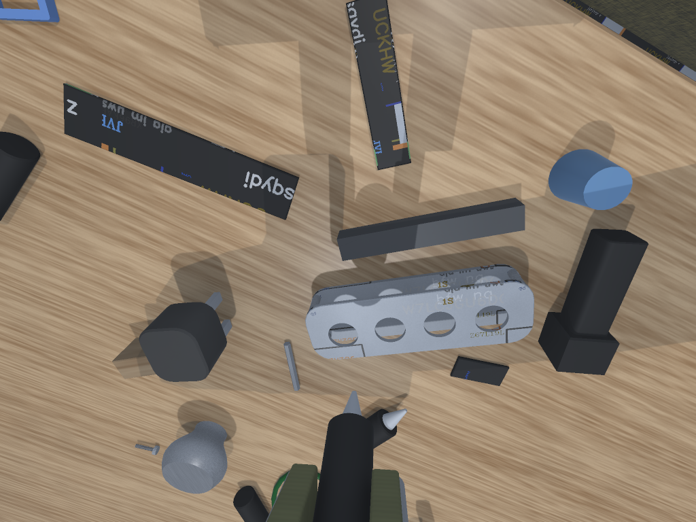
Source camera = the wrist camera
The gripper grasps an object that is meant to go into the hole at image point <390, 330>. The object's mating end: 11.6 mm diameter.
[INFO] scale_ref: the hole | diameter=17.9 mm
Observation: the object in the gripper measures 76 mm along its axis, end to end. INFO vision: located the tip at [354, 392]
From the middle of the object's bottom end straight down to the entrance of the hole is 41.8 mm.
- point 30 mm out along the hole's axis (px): [391, 367]
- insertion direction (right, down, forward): [0.09, -0.44, 0.89]
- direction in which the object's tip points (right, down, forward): [0.09, -0.49, 0.87]
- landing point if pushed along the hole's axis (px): [359, 336]
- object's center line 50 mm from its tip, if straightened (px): [343, 505]
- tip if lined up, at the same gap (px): [391, 385]
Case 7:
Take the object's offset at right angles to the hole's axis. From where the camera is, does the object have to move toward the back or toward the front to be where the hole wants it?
front
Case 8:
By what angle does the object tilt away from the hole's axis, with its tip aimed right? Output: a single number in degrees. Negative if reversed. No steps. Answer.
0
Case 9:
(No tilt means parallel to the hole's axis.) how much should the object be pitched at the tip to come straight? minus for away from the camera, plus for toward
-3°
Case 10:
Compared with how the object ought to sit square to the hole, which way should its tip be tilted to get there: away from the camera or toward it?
Away from the camera
